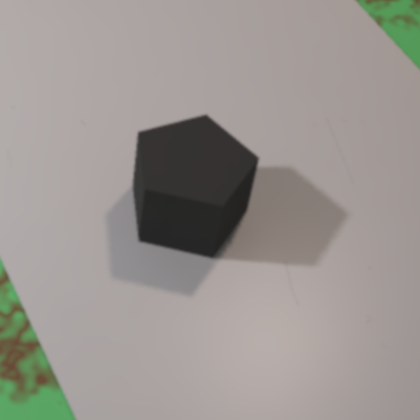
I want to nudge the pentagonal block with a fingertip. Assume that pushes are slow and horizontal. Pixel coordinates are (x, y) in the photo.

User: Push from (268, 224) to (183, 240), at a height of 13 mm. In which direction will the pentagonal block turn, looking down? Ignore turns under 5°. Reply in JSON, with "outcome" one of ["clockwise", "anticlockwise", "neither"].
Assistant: {"outcome": "clockwise"}
